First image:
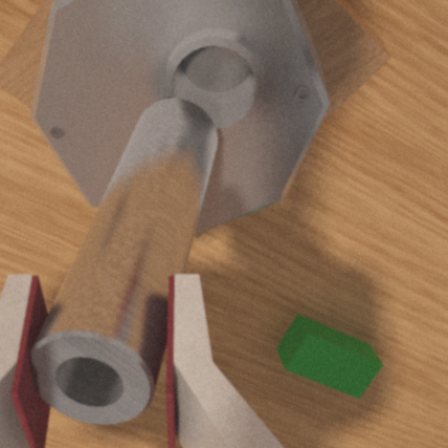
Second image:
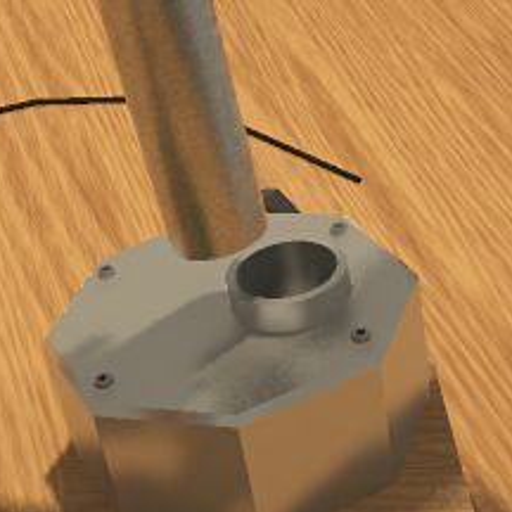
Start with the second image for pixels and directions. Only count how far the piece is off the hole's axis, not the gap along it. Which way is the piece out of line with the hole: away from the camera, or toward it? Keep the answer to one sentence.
It is out of line away from the camera.
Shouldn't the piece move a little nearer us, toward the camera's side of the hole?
Yes
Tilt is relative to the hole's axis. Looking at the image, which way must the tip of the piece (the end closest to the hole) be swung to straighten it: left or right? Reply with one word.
left
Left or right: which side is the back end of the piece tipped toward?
Left
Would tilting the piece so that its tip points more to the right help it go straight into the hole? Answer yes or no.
no
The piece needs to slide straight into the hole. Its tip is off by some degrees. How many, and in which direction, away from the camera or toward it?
3 degrees, toward the camera.
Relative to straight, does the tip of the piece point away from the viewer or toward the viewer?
toward
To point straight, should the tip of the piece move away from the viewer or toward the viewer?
away
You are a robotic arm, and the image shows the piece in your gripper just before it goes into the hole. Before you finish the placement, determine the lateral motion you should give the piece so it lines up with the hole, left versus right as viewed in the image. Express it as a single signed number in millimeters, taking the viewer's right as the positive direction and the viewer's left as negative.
+12.8 mm
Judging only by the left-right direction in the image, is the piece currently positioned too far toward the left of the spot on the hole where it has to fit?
Yes
